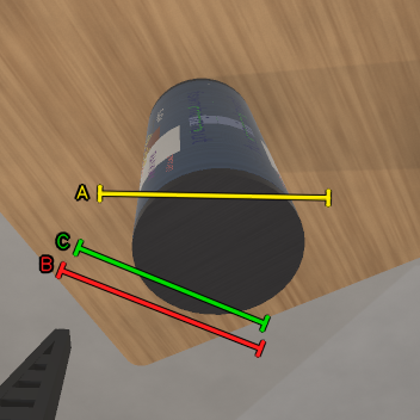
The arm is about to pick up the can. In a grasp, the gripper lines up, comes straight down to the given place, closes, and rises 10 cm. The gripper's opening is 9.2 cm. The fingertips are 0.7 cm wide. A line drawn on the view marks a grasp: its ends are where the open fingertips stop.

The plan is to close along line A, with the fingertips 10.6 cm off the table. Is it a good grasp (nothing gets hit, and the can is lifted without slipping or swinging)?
Yes
